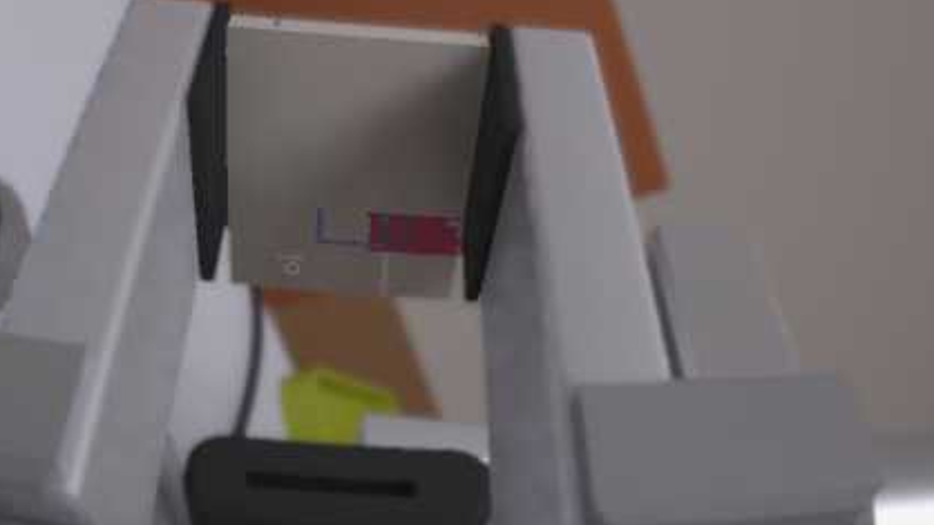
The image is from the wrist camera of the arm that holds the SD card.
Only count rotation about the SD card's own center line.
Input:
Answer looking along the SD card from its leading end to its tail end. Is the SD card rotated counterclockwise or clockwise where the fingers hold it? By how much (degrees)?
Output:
0°
